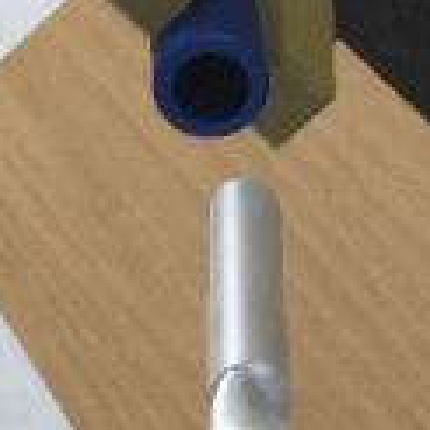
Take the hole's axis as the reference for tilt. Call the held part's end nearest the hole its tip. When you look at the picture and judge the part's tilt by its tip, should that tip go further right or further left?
The tip should go further left.
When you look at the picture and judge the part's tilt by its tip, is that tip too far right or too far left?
The tip is too far right.
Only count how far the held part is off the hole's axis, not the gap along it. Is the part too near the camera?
No
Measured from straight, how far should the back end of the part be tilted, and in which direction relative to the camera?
2°, away from the camera
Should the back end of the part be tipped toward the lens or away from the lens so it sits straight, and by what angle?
Away from the lens, 2°
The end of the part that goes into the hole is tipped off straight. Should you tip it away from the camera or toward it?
toward
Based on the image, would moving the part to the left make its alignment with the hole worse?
No
